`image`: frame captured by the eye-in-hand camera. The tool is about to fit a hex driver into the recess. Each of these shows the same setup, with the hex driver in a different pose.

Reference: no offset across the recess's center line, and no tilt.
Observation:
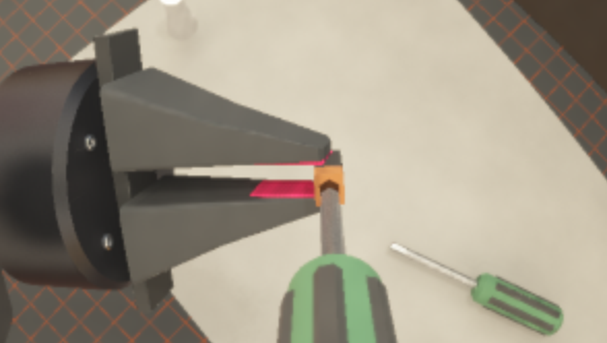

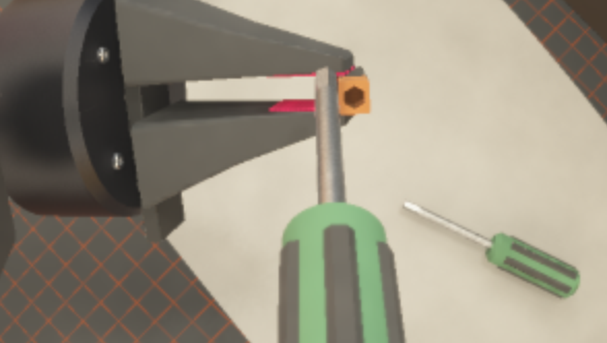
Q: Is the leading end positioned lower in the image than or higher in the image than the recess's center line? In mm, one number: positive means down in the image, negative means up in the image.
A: -8.2
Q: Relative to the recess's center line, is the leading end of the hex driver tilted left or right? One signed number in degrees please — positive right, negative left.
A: -1
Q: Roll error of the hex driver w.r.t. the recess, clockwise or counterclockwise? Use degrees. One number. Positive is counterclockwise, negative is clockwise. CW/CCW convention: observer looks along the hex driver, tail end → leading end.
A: -13
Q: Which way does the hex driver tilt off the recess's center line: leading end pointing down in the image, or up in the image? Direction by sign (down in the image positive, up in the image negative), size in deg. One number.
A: -21
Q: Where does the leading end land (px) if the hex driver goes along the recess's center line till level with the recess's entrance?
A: [324, 68]

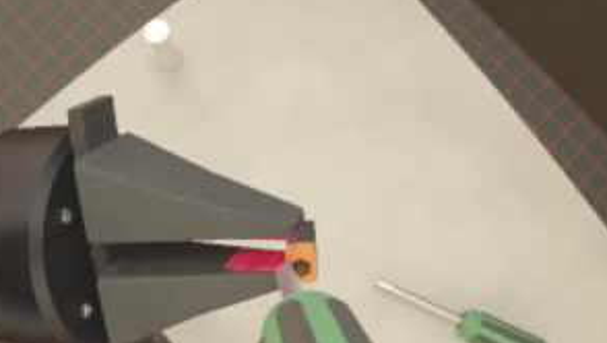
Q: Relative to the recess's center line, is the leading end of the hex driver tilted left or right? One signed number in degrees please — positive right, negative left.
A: -6
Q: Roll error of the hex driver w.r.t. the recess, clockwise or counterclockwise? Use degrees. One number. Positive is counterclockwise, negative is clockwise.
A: 18
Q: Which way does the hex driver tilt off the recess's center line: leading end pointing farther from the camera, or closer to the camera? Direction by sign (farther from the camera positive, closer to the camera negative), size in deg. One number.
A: 13
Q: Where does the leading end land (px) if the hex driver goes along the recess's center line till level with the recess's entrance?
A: [285, 268]

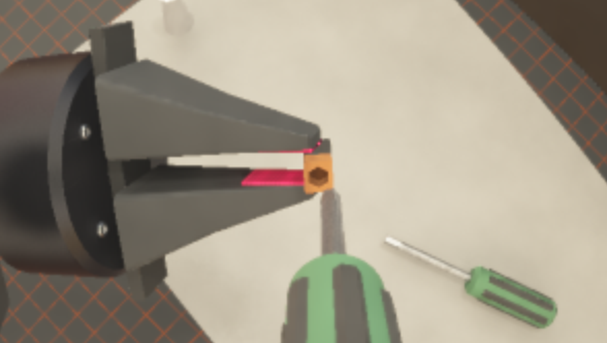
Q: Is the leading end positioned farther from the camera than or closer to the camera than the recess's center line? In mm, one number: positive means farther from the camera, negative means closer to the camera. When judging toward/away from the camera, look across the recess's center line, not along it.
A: 2.4
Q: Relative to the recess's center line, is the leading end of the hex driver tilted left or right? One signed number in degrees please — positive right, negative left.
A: 0
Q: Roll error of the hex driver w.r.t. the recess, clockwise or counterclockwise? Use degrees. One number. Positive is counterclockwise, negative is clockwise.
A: -21
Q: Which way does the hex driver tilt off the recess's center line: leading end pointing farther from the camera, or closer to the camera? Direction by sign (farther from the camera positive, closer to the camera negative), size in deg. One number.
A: 0
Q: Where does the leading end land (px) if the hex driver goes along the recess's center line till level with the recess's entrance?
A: [329, 184]

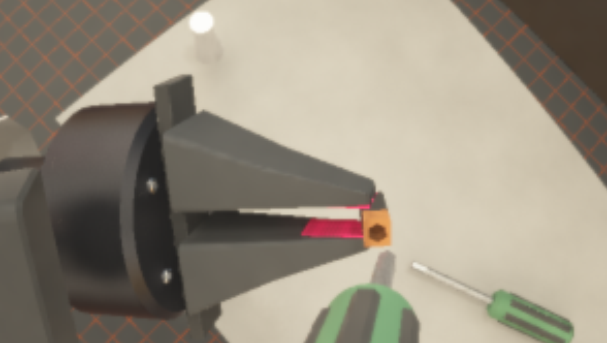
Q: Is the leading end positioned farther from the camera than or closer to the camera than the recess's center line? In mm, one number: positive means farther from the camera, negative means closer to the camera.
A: -0.8
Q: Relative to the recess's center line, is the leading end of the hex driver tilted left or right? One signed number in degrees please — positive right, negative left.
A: 6
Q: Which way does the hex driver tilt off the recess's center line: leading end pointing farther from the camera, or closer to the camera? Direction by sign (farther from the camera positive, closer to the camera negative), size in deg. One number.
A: 12
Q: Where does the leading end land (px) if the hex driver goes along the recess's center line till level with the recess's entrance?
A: [380, 229]

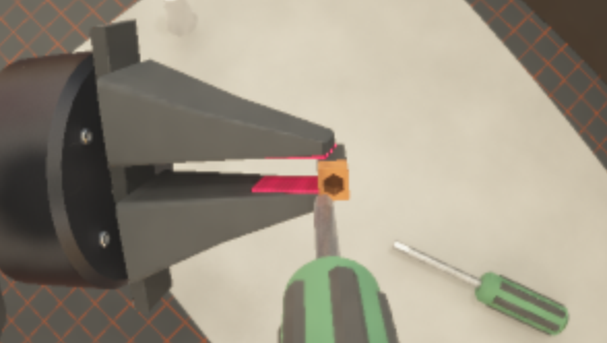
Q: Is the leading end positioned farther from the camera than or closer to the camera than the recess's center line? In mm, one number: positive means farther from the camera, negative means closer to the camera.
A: 5.1
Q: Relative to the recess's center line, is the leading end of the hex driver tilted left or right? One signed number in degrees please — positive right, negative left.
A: -1
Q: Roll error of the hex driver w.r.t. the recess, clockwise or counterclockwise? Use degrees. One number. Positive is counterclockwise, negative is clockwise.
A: -21
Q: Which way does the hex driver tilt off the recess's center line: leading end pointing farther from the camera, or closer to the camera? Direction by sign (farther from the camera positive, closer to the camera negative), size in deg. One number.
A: 1
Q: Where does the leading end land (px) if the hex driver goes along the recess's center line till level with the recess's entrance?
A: [323, 202]

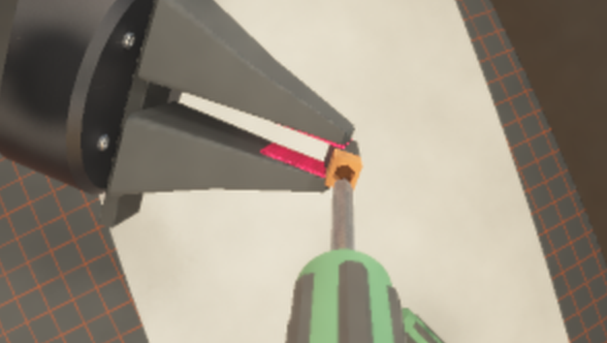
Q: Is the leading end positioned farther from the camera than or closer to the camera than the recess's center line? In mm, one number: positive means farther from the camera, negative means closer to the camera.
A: 1.0
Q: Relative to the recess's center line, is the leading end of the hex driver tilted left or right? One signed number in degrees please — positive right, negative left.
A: 2
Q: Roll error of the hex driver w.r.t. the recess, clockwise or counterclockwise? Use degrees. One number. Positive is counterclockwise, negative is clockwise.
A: 1
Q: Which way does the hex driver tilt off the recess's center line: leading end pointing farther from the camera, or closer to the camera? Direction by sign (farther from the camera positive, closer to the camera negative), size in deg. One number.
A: -1
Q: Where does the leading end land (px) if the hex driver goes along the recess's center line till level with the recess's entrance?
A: [341, 178]

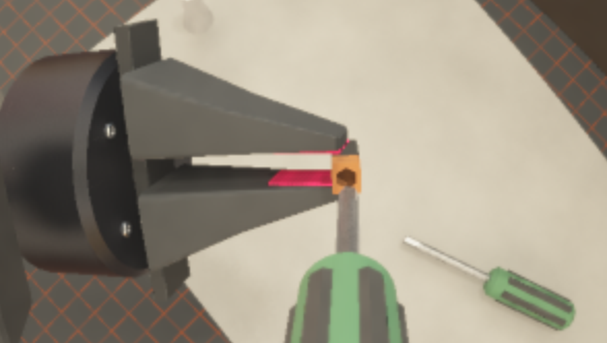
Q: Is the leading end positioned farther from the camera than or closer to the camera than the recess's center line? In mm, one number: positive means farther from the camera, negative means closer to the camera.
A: 1.5
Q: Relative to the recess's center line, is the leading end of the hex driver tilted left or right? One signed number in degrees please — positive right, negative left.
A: 2
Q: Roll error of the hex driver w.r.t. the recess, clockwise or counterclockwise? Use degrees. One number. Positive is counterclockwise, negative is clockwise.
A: 21
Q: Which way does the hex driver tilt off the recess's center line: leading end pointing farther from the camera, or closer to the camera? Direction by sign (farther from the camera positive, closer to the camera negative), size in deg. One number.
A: 0
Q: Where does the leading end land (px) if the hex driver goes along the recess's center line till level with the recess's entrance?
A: [347, 183]
